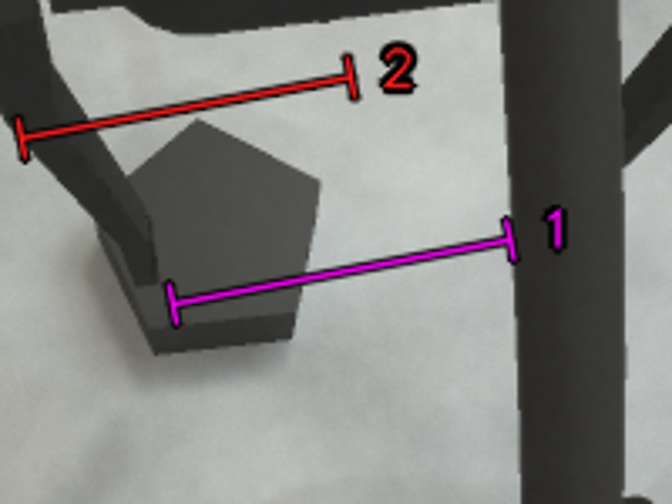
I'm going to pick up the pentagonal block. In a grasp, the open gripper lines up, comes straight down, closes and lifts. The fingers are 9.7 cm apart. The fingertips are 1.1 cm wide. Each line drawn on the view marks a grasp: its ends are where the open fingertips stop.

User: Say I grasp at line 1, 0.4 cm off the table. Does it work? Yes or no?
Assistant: No
